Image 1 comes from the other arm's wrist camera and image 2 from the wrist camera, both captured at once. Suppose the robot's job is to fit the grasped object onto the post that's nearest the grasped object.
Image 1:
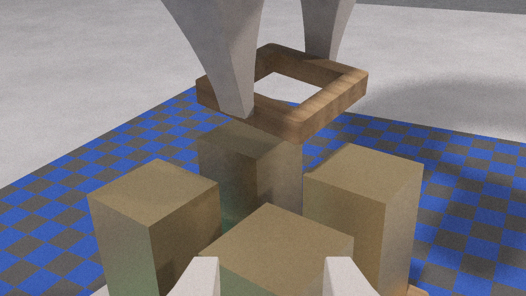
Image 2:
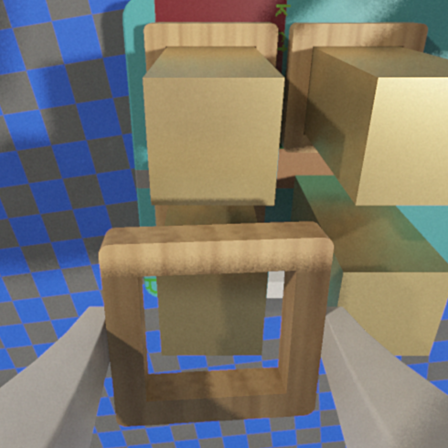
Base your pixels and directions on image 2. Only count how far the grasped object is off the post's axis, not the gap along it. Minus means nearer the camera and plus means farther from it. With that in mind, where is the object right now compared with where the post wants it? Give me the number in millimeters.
-13.2 mm
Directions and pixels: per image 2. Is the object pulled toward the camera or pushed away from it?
pulled
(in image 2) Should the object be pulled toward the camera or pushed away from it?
pushed
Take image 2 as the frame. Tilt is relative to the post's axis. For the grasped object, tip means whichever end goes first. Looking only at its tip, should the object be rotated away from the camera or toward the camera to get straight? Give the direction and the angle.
Toward the camera, 6°
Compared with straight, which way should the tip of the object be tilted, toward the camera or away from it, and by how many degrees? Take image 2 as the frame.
Toward the camera, 6°
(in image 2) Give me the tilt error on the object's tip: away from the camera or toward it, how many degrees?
Away from the camera, 6°
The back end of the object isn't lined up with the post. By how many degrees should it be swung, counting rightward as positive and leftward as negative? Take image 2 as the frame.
-4°
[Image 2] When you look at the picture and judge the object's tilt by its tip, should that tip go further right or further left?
The tip should go further right.
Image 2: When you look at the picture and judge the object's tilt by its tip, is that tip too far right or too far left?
The tip is too far left.
